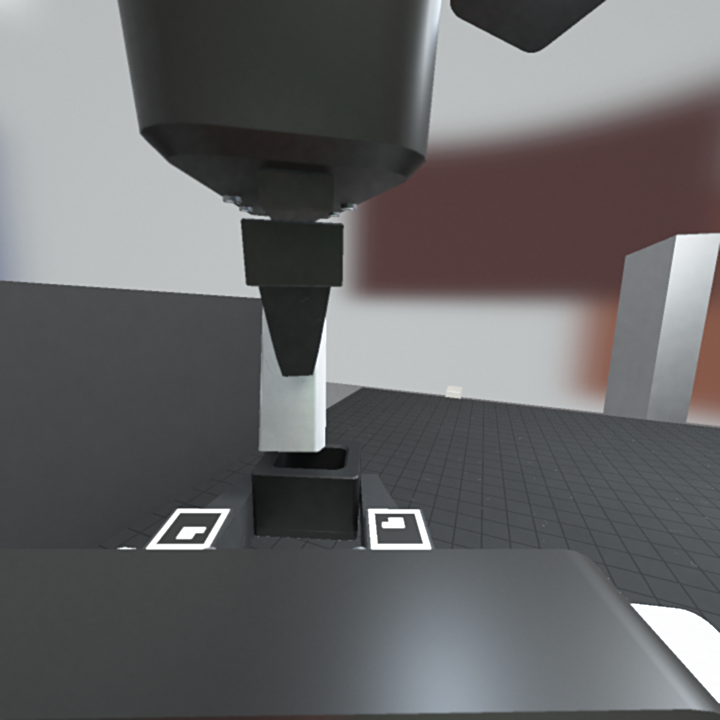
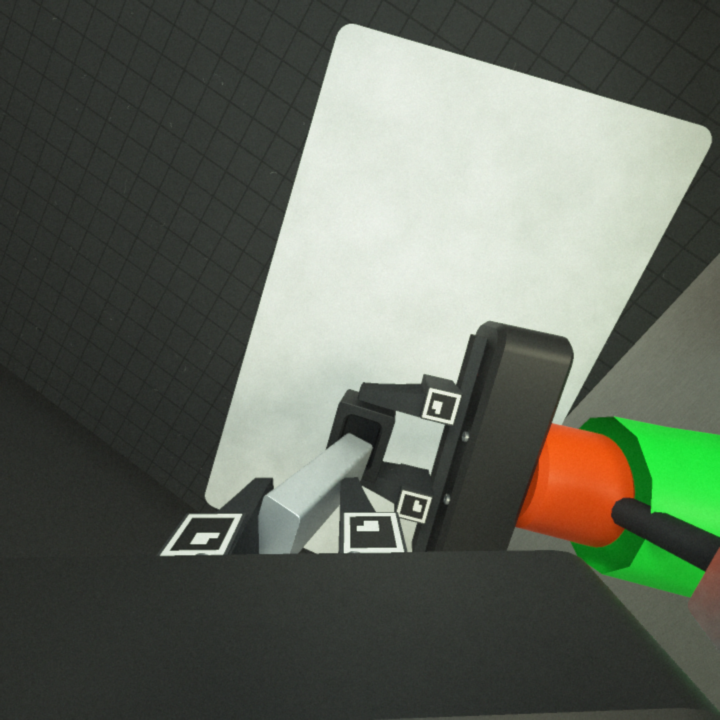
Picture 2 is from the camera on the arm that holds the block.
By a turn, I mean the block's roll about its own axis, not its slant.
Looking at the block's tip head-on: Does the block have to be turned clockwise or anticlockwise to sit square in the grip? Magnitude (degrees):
Clockwise, 18.0°

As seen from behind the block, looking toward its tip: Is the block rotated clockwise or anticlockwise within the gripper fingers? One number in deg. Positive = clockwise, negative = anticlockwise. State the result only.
18.0

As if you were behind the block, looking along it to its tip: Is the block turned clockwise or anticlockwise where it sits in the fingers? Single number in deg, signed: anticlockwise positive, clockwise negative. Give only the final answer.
-18.0

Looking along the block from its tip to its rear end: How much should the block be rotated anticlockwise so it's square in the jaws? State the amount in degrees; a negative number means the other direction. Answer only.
-18.0
